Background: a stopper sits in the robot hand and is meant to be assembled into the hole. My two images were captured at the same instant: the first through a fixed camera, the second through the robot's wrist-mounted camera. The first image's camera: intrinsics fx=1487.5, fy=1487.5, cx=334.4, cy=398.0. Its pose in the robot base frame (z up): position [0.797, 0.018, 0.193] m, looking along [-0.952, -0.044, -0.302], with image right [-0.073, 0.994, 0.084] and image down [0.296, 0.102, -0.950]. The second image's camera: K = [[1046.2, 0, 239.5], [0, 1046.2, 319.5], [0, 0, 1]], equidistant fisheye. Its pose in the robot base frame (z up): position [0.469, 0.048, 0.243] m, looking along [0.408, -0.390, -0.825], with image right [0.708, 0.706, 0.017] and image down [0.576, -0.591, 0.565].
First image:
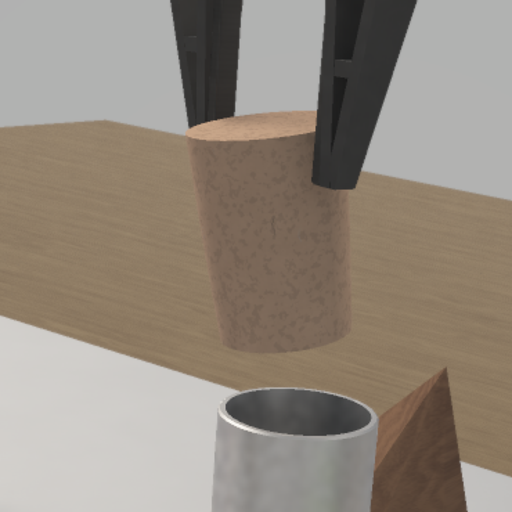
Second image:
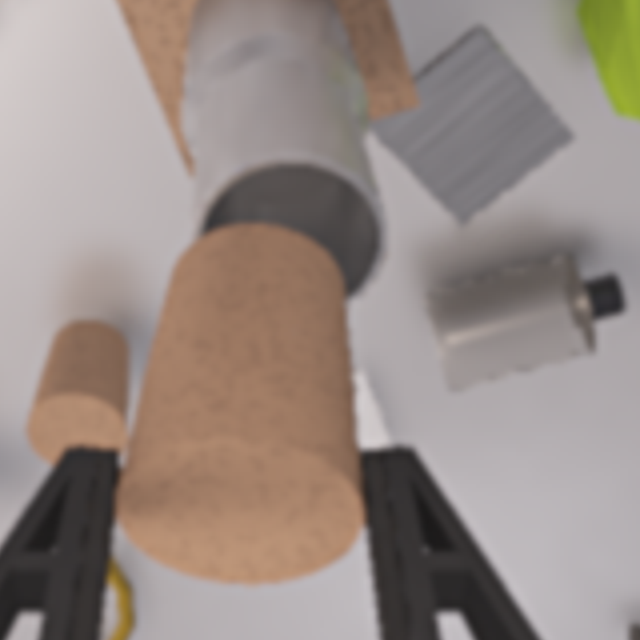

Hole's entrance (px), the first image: (298, 411)
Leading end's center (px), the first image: (286, 332)
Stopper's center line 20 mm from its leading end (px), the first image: (275, 227)
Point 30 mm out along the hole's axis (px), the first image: (311, 254)
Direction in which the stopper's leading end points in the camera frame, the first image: [0.09, 0.94, 0.34]
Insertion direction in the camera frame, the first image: [-0.08, 0.95, 0.30]
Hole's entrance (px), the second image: (290, 244)
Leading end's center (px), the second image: (256, 293)
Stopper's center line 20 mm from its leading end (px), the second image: (248, 398)
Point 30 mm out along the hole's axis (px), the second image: (304, 363)
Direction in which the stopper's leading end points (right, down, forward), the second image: [0.06, -0.68, 0.73]
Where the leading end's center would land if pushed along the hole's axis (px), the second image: (254, 243)
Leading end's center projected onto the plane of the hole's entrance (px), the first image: (280, 402)

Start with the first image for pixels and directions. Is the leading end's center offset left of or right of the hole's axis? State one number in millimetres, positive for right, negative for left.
-3.5

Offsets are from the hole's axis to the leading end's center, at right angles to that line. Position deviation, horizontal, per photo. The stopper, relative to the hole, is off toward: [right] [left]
Left

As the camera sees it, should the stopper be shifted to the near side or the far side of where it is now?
the near side

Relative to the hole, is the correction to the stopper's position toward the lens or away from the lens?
Toward the lens

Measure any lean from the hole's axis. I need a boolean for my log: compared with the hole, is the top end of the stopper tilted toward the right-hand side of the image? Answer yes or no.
no

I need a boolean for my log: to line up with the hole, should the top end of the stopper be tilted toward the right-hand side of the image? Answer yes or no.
yes

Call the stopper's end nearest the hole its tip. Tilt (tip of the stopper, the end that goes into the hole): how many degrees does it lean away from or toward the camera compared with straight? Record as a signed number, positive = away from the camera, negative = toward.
2°

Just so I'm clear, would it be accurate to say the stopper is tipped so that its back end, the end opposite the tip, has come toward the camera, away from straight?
Yes

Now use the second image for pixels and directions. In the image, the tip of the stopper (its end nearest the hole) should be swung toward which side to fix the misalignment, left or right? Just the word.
left

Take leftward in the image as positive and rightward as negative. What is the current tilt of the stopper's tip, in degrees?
-5°
